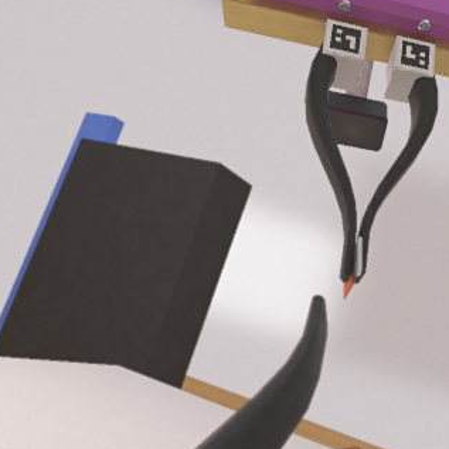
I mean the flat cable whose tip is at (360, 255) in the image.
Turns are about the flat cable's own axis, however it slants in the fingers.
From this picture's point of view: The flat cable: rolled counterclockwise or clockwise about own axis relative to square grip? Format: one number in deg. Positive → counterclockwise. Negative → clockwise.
5.4

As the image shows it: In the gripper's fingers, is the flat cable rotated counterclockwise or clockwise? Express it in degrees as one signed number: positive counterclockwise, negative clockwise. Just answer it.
5.4
